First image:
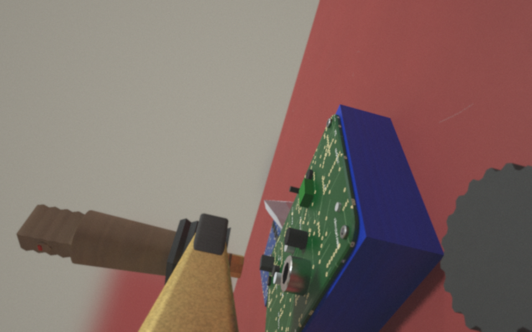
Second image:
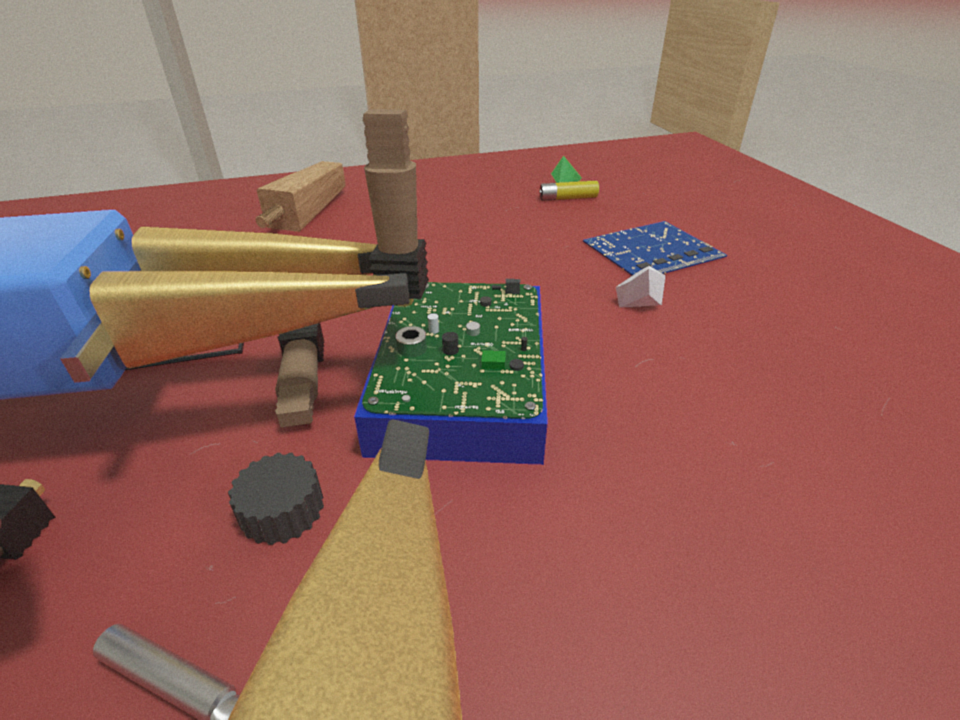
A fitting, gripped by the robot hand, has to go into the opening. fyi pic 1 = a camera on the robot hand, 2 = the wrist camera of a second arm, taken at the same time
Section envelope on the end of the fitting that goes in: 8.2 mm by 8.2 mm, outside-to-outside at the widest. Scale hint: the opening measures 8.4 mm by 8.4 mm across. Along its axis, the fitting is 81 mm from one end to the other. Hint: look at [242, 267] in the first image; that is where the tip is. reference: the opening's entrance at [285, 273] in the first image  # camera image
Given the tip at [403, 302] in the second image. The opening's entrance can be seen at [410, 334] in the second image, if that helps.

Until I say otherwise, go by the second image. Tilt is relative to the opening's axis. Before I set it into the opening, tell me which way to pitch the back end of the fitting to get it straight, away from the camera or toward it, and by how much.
Toward the camera by 2°
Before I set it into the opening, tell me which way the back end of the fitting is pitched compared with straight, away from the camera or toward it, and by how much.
Away from the camera by 2°
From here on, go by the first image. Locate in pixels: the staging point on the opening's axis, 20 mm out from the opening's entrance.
[236, 262]
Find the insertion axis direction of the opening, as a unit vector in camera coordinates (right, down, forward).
[0.96, 0.24, 0.11]
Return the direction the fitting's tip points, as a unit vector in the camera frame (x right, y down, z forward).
[0.97, 0.21, 0.08]
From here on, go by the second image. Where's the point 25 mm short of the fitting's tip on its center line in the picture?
[398, 251]
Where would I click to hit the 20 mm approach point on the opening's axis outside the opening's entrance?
[407, 298]
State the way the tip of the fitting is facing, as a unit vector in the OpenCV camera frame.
[0.01, 0.82, 0.58]
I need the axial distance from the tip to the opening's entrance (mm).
18
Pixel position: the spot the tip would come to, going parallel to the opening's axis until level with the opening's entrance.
[407, 334]
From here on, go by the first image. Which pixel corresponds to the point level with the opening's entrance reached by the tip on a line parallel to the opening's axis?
[285, 276]
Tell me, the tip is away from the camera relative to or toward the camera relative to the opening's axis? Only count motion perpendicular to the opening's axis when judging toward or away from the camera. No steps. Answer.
toward
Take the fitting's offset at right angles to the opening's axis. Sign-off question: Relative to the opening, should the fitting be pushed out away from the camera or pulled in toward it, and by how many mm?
Out away from the camera, 1 mm
